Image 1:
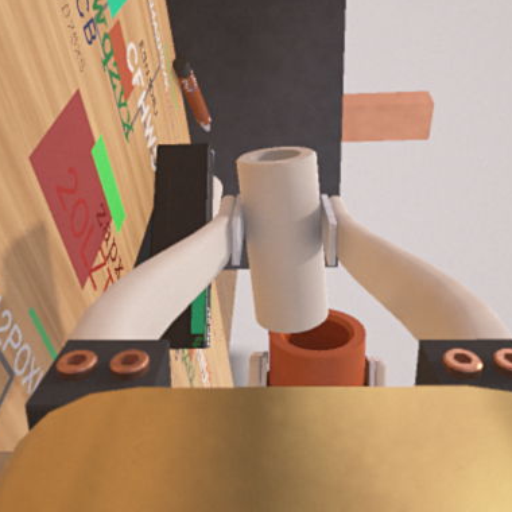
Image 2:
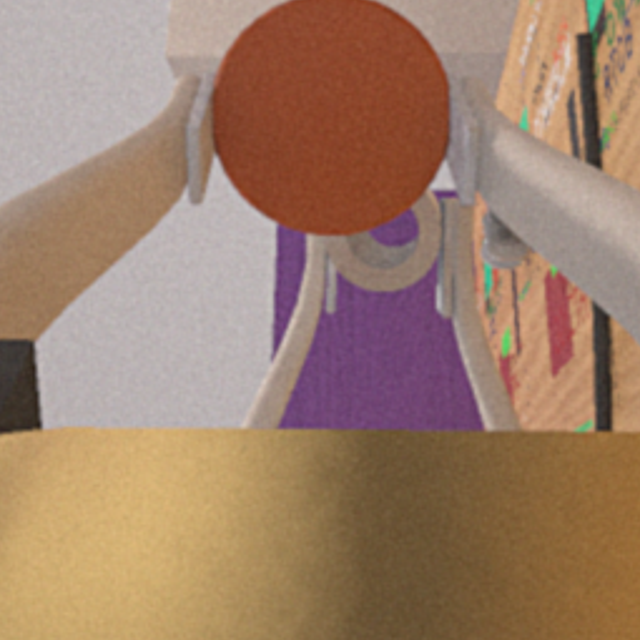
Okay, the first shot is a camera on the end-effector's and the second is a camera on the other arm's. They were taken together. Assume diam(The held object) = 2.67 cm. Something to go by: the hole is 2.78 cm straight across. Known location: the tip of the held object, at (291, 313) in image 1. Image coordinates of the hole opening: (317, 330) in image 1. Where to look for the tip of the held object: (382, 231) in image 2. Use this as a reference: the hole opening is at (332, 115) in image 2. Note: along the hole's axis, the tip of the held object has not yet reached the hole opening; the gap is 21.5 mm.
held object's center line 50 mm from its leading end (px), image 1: (278, 181)
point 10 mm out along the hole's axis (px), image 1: (317, 308)
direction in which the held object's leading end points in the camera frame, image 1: [0.09, 0.96, 0.28]
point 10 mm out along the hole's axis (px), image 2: (333, 116)
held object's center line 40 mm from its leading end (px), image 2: (390, 221)
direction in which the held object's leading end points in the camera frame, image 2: [-0.13, -0.09, -0.99]
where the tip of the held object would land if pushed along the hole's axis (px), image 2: (385, 242)
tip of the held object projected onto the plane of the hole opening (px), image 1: (291, 365)

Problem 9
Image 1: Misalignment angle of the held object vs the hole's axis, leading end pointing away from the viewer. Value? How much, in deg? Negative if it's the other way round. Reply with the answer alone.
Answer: 2

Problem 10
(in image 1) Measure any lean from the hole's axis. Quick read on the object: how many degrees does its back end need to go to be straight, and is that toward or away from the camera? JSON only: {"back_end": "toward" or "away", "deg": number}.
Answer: {"back_end": "away", "deg": 2}

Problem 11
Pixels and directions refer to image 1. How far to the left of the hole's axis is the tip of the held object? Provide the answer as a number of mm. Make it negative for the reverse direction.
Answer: 10

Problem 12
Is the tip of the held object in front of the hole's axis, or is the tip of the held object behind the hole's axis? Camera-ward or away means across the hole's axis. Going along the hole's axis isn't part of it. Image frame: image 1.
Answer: in front

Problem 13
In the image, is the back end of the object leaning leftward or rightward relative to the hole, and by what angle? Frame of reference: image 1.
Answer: Leftward, 5°
